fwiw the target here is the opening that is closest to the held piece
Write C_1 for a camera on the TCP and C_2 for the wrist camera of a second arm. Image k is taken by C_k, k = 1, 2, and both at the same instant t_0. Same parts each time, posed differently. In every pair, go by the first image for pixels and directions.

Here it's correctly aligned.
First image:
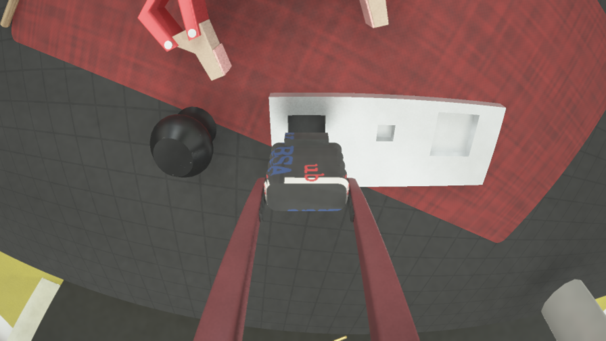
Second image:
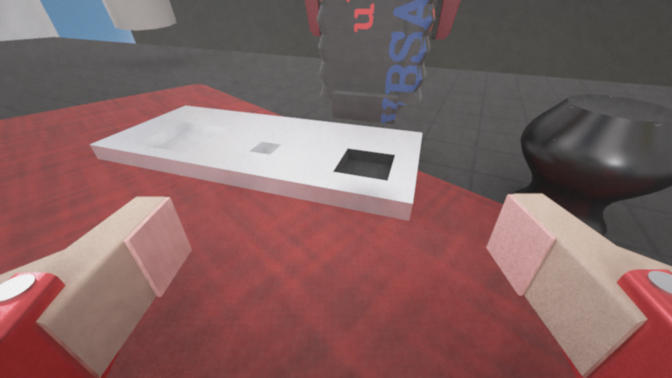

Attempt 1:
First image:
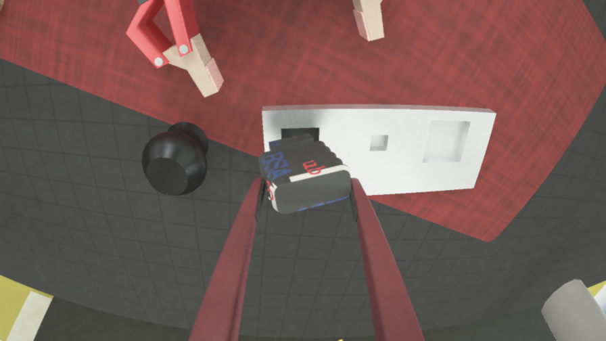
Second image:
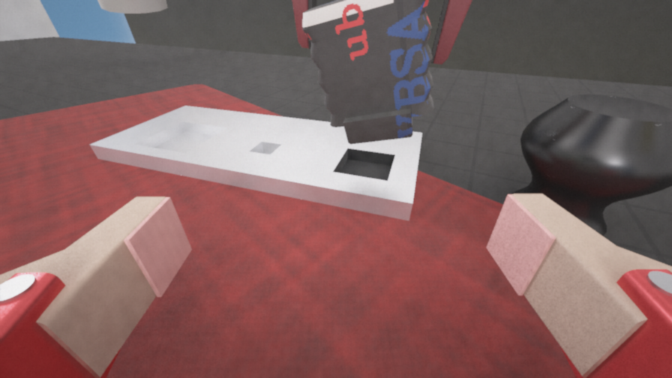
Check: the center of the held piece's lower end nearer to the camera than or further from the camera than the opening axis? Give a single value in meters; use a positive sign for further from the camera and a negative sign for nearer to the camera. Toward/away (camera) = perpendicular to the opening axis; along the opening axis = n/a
-0.004

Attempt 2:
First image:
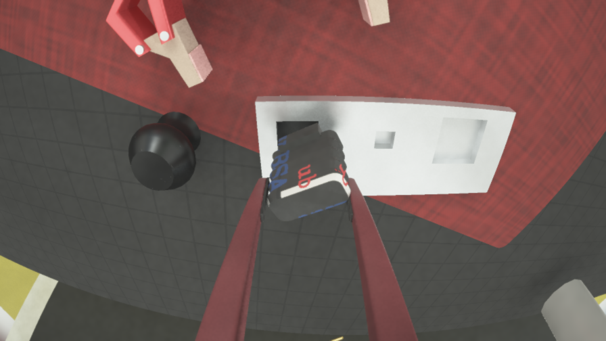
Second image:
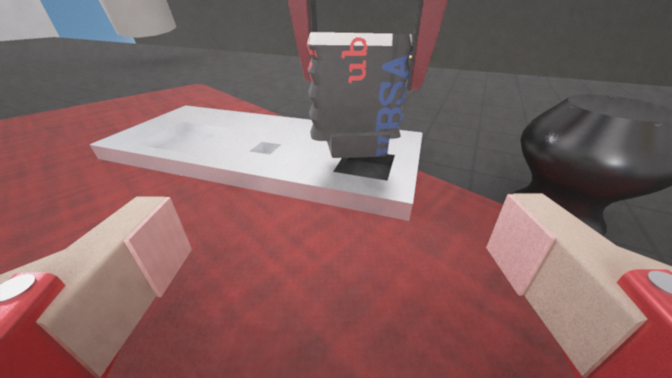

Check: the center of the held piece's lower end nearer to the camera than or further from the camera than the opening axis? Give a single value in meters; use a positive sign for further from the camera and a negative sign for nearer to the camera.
0.000

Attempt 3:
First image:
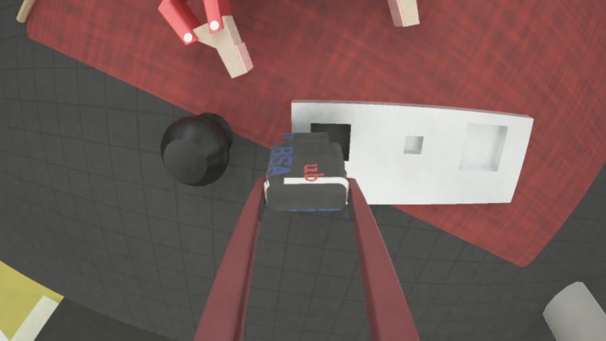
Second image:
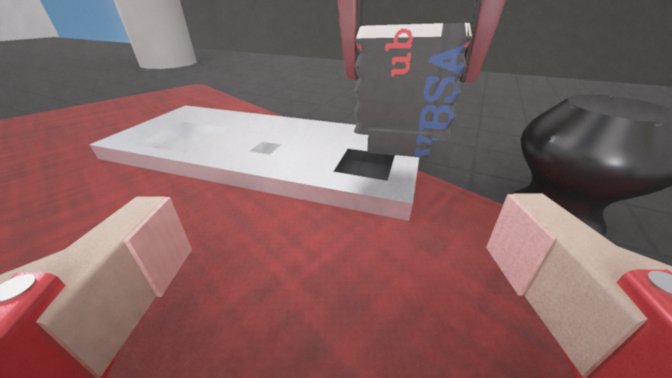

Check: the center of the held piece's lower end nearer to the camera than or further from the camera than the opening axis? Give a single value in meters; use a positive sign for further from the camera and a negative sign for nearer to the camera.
+0.001

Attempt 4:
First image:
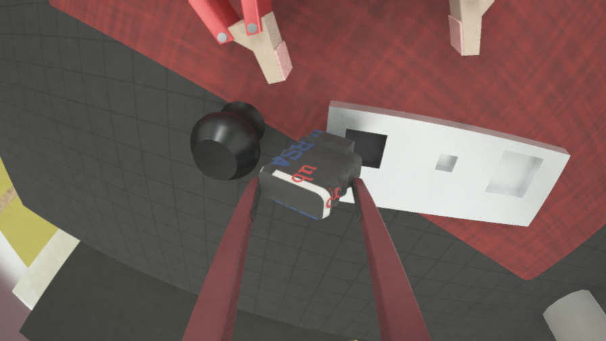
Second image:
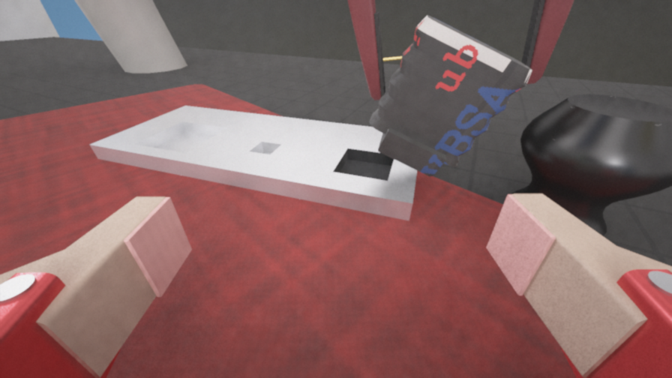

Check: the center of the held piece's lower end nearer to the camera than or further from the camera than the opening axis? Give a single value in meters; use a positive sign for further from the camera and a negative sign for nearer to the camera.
-0.002
